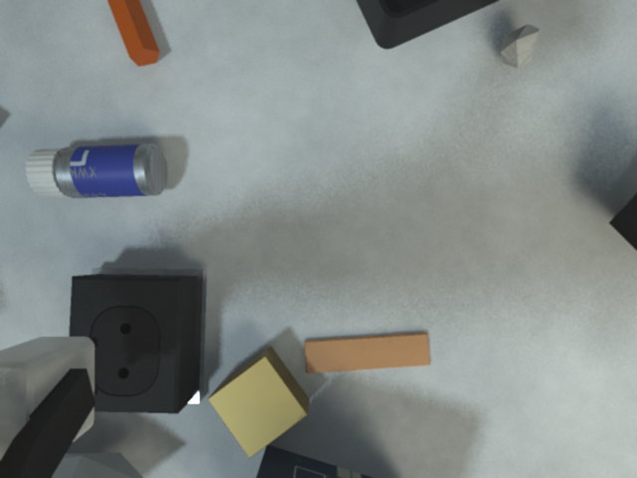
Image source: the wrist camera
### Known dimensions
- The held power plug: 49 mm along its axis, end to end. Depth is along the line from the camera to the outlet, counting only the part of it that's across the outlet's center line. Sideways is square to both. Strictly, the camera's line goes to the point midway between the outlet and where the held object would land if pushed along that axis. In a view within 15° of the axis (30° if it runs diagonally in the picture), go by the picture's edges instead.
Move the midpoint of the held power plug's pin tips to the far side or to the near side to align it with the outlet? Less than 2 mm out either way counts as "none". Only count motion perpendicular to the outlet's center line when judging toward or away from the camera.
near side

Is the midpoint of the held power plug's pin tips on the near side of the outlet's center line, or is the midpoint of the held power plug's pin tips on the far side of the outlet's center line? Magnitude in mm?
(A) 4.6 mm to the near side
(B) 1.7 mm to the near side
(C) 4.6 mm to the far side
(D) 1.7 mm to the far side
C

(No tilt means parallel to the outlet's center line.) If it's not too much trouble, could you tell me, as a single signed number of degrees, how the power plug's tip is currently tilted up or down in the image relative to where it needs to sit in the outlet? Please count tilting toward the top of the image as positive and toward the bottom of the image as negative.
+2°

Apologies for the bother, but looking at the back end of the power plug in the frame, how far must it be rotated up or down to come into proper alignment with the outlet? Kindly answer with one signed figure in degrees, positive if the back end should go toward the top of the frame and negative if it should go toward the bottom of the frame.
+2°

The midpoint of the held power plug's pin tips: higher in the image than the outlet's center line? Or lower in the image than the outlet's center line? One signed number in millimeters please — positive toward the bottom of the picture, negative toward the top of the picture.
0.5
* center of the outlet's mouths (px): [124, 350]
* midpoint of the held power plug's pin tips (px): [93, 367]
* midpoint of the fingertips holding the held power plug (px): [40, 386]
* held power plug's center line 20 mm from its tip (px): [59, 385]
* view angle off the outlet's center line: 29°
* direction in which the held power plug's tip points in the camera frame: [0.00, 0.02, 1.00]
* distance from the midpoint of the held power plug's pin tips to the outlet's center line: 4.6 mm
